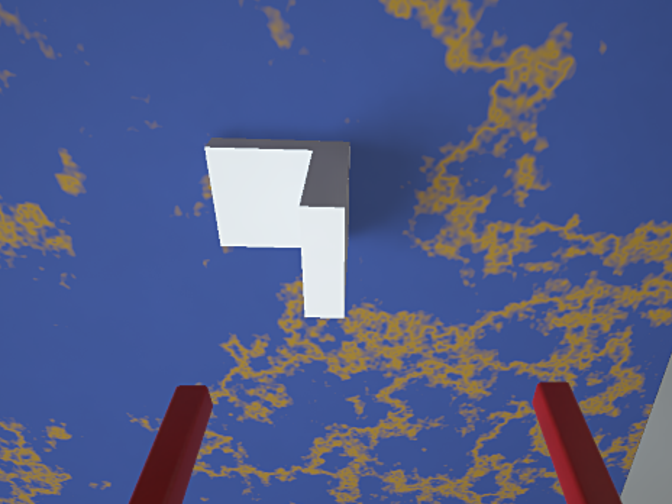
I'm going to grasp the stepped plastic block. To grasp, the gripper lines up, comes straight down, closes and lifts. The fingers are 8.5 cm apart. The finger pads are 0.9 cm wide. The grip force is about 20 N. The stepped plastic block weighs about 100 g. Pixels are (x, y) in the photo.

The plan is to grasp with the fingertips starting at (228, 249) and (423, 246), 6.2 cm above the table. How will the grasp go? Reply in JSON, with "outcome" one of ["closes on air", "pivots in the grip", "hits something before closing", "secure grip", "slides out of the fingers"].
{"outcome": "secure grip"}
